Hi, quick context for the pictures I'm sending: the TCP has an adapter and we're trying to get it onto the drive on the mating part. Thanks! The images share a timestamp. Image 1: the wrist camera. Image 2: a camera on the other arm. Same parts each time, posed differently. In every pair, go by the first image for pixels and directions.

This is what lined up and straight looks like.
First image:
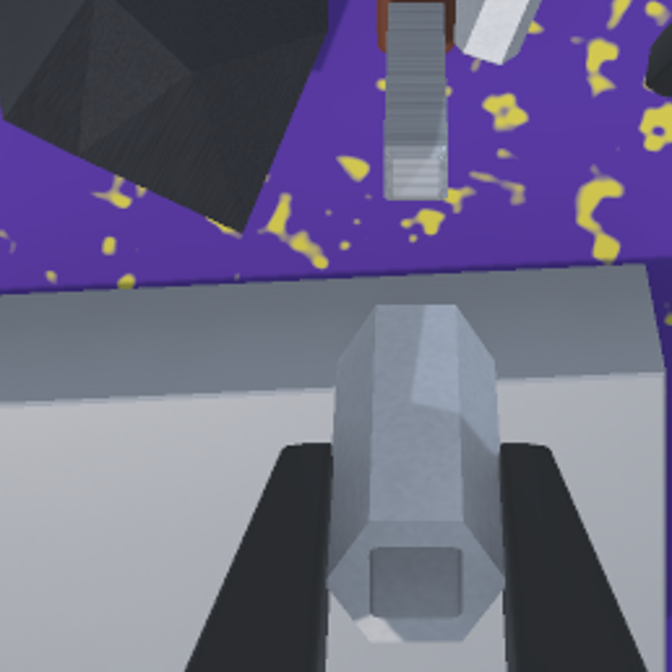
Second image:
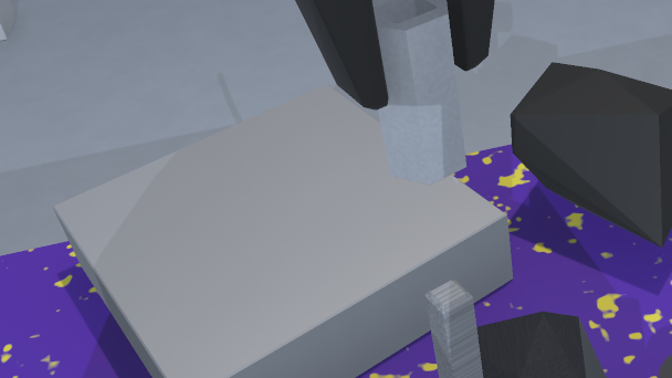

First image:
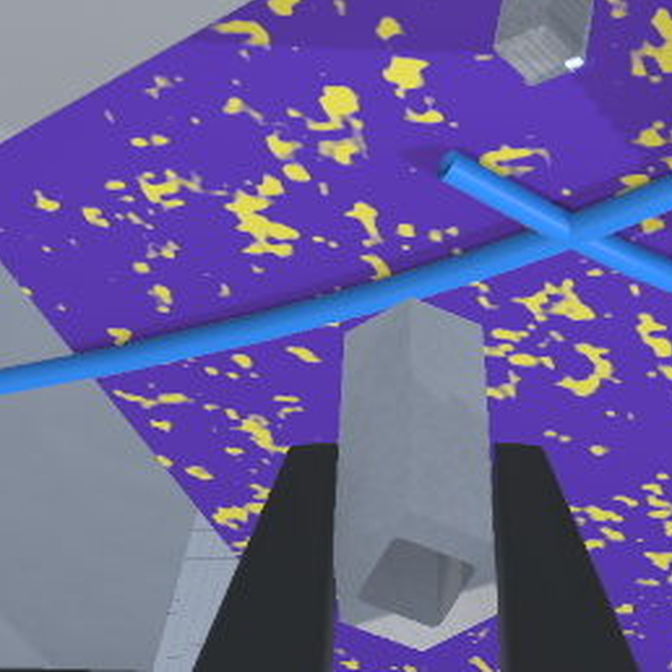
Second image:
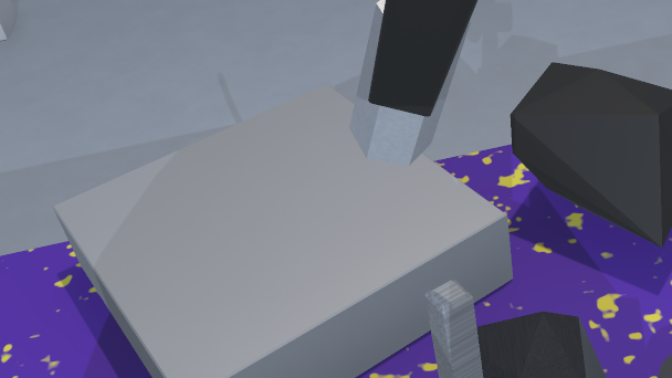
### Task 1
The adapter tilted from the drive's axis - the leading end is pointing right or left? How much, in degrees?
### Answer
Left, 8°
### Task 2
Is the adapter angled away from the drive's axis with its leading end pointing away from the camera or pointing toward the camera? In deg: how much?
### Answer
Away, 22°
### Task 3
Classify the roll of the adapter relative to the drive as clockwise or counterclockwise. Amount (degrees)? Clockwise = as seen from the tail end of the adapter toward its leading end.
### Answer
Counterclockwise, 26°
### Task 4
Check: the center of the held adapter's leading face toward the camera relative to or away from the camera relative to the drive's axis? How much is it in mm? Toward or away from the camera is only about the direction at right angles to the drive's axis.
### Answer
Away, 7.5 mm
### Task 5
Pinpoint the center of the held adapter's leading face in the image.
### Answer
[416, 359]

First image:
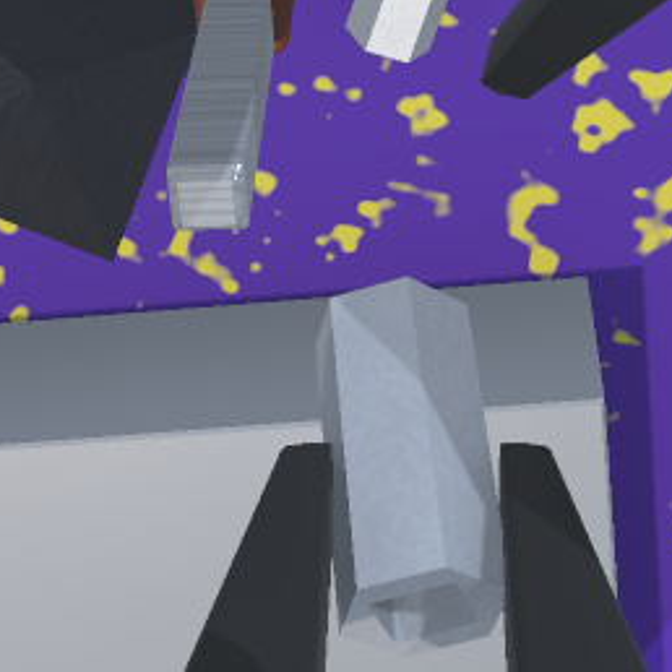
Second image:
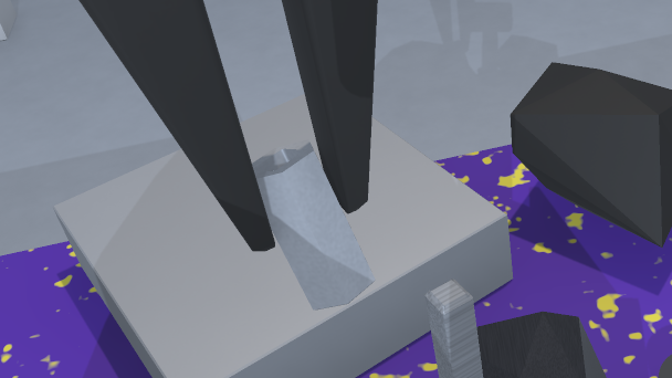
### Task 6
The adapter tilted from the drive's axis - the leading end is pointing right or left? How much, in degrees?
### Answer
Left, 8°
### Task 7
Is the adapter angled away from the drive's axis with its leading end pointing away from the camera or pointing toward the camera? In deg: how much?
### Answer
Toward, 17°
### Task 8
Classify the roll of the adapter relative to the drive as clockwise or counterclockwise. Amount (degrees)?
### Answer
Counterclockwise, 16°
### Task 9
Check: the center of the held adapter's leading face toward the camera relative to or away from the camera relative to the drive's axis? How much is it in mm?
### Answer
Away, 8.8 mm
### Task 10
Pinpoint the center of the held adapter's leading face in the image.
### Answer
[390, 322]

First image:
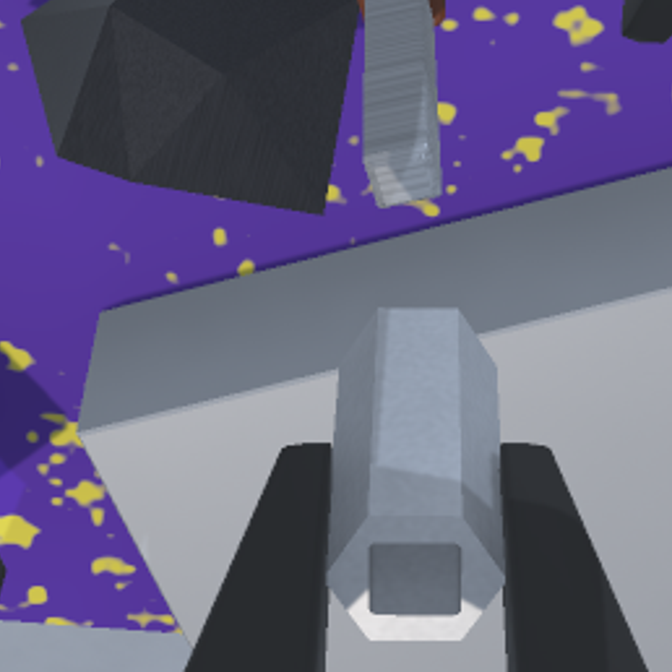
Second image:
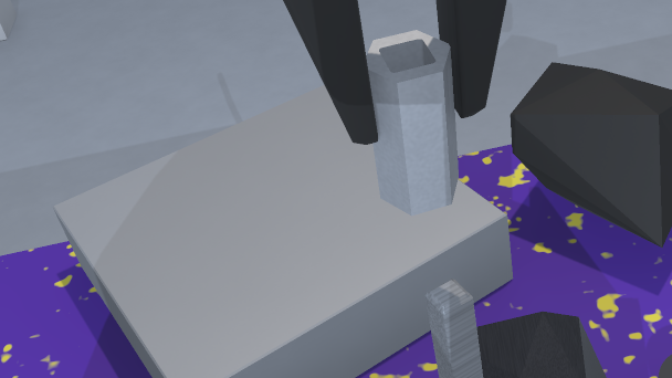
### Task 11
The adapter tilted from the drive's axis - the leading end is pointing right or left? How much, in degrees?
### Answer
Right, 1°
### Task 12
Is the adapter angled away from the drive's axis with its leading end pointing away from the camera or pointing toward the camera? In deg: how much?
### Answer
Away, 6°
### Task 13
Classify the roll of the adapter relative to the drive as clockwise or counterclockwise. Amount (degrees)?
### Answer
Clockwise, 14°
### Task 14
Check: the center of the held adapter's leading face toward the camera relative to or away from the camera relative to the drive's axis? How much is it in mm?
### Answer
Away, 3.8 mm
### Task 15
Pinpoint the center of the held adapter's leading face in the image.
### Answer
[417, 363]
